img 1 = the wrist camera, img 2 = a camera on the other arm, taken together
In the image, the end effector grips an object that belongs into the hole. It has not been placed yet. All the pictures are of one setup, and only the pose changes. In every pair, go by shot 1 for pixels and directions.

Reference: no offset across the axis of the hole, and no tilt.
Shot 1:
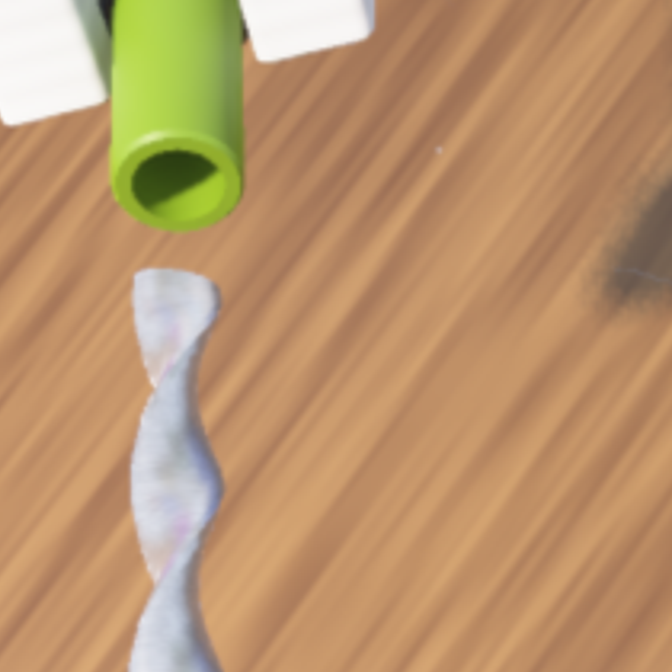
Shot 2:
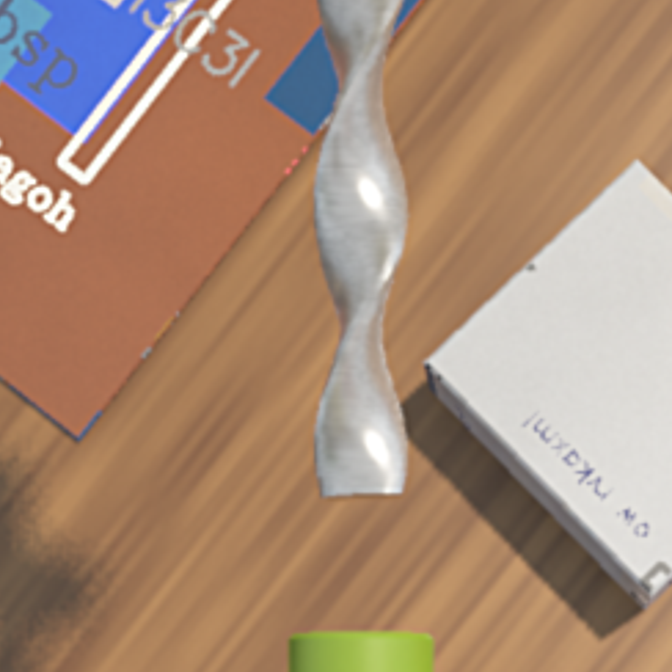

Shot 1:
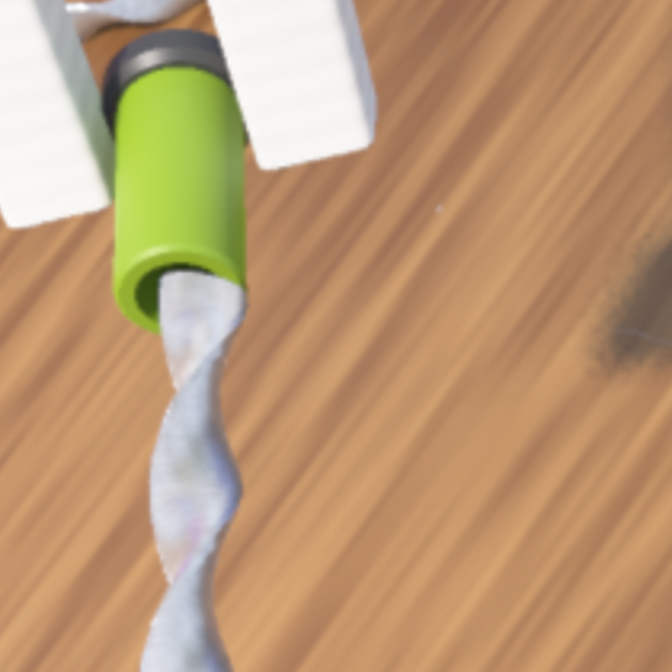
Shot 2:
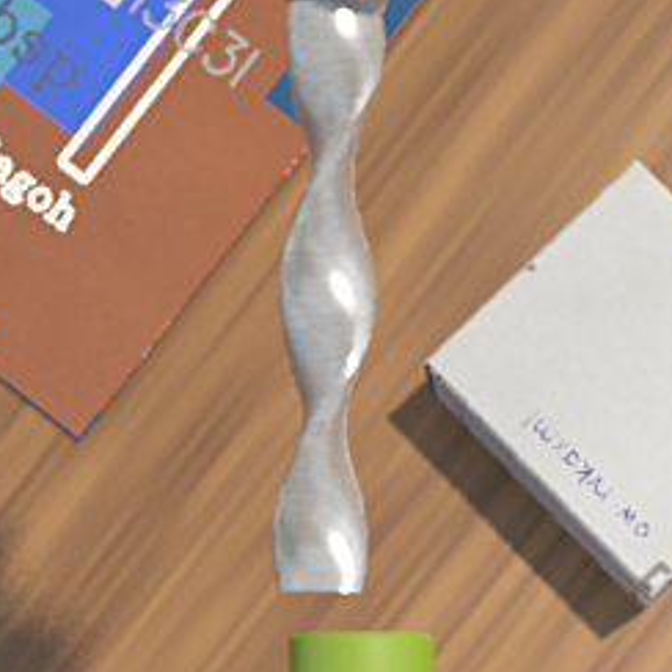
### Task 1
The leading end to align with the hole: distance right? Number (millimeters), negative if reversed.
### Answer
-2.0
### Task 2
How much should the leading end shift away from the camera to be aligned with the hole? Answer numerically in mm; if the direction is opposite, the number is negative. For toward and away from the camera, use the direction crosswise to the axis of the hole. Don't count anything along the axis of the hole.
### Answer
4.3
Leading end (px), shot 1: (204, 289)
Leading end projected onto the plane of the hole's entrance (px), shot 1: (204, 259)

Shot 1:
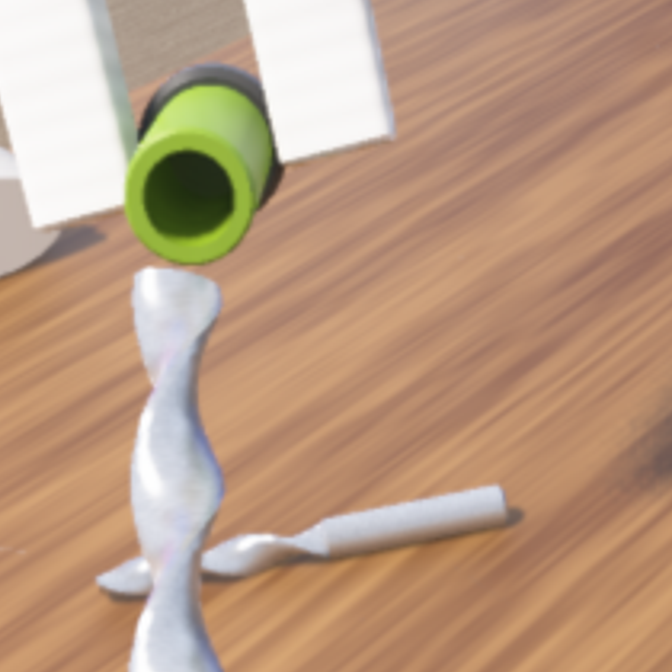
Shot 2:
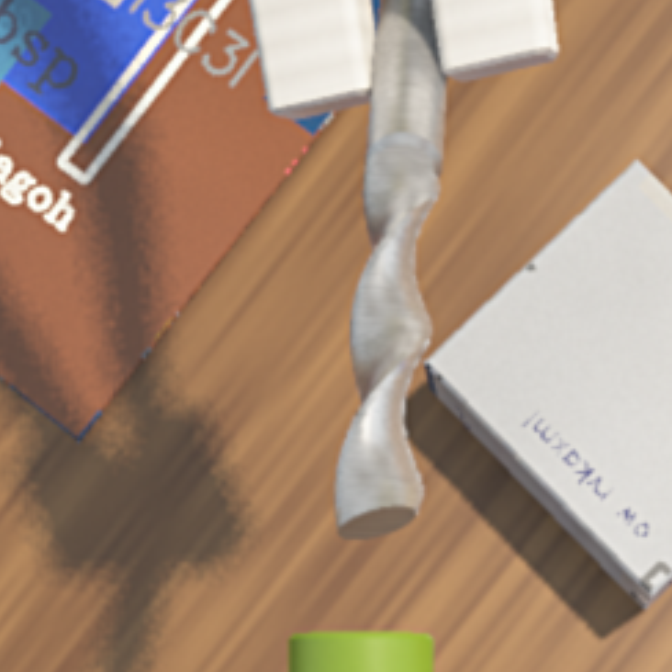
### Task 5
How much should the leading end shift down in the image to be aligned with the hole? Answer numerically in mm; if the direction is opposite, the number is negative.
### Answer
-4.8
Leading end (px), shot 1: (178, 284)
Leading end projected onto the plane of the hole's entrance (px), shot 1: (189, 256)

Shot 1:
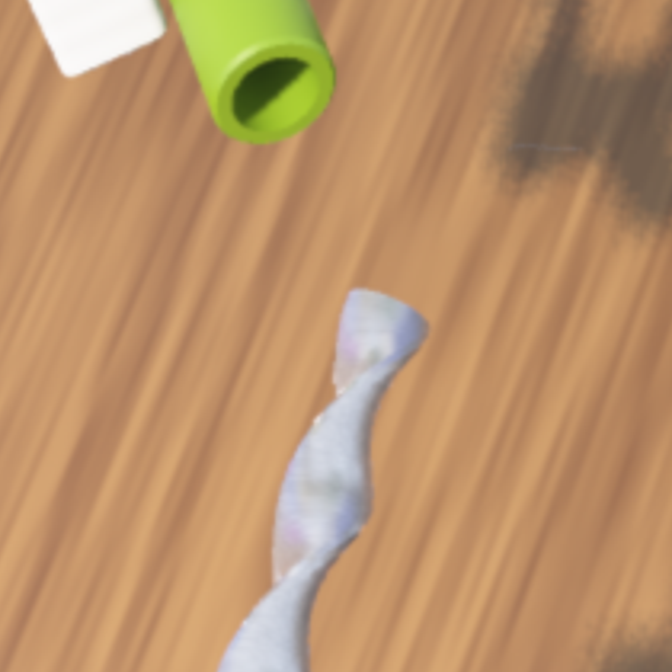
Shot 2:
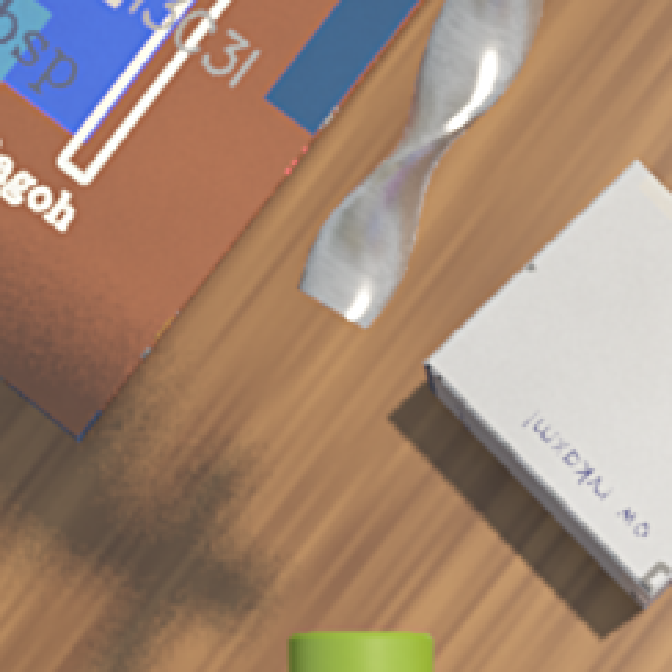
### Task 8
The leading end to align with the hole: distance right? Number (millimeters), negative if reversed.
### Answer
-2.2
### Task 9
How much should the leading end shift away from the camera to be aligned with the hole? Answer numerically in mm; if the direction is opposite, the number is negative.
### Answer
-1.0
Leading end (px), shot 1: (389, 311)
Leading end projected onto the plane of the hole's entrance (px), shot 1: (301, 91)
